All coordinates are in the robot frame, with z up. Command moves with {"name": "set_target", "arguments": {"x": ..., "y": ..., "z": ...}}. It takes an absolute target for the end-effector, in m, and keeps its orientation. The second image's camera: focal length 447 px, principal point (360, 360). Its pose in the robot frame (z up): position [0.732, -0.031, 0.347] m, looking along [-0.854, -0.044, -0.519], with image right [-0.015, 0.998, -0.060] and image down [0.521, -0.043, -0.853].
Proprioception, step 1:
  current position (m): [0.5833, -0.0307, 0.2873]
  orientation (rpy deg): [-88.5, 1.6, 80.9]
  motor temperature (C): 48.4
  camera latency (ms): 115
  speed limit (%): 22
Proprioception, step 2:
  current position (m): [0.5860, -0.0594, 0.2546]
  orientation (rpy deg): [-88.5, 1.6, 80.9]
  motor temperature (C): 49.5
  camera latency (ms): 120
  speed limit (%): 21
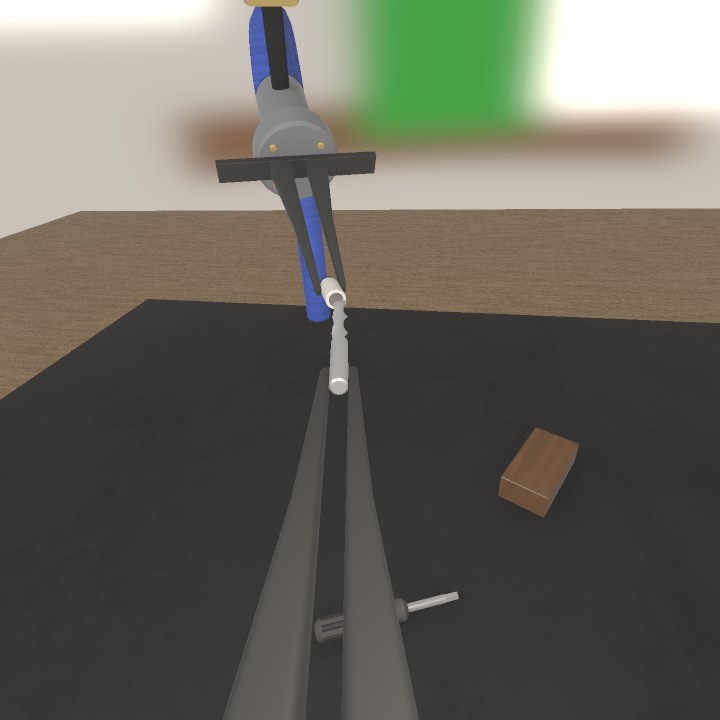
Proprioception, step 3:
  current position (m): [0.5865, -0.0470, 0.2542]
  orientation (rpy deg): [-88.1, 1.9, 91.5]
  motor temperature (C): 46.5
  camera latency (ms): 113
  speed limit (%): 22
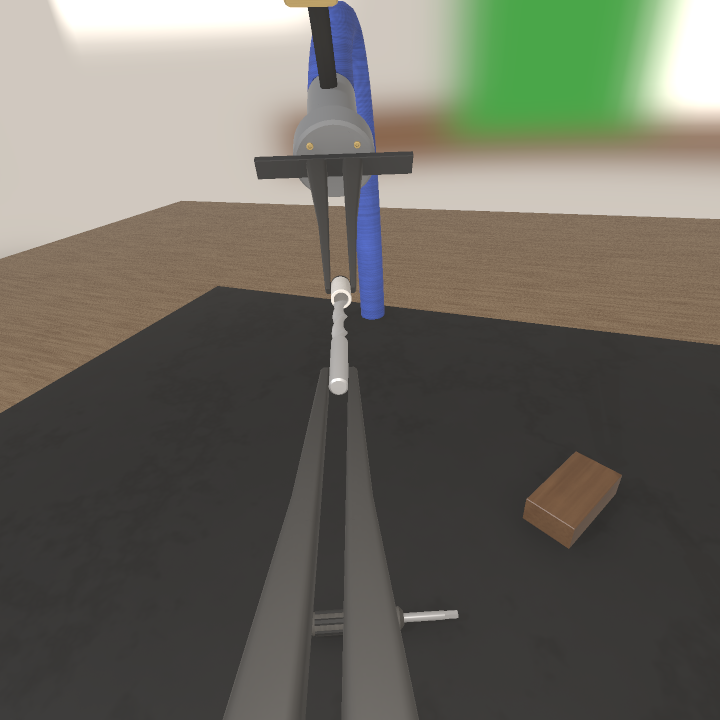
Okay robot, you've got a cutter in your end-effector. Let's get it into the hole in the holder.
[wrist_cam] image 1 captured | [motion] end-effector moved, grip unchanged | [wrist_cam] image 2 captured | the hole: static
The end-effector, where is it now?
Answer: [0.5865, -0.0470, 0.2542]
